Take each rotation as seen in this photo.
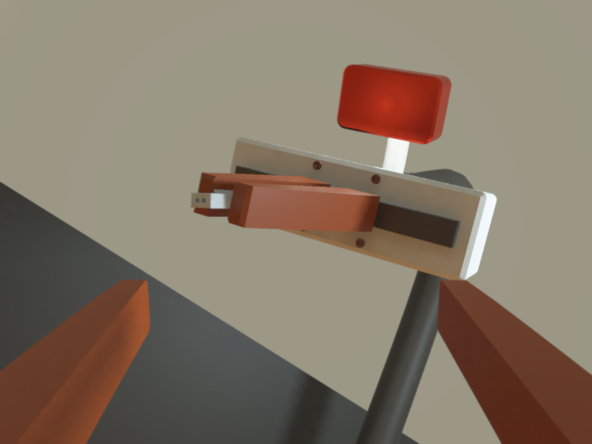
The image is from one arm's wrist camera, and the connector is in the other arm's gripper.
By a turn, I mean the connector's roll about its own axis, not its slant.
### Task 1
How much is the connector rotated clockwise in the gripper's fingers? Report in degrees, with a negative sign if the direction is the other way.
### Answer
-12
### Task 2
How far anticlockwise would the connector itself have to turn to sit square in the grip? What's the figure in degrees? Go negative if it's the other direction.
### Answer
-12
